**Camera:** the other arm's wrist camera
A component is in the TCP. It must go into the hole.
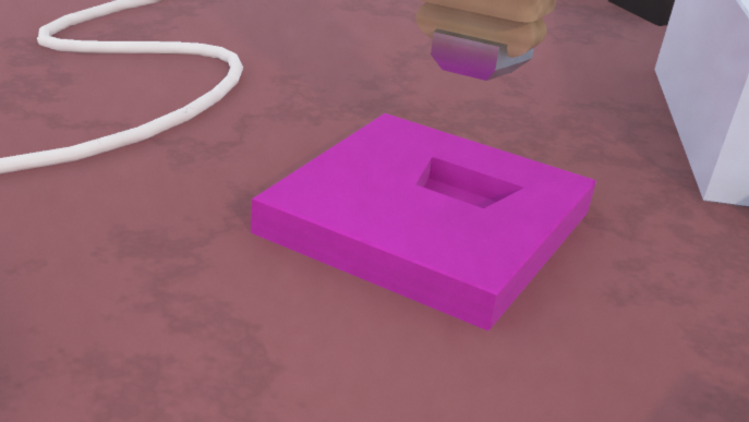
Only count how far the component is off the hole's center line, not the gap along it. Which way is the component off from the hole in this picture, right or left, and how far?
Left, 2.7 mm
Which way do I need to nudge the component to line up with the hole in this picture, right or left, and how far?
Right, 2.7 mm
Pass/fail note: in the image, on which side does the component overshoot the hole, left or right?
Left
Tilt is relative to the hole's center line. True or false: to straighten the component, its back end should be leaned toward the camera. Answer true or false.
true
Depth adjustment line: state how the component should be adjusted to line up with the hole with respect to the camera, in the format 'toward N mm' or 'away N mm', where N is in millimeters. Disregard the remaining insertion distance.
toward 15.4 mm
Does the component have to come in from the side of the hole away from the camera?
Yes
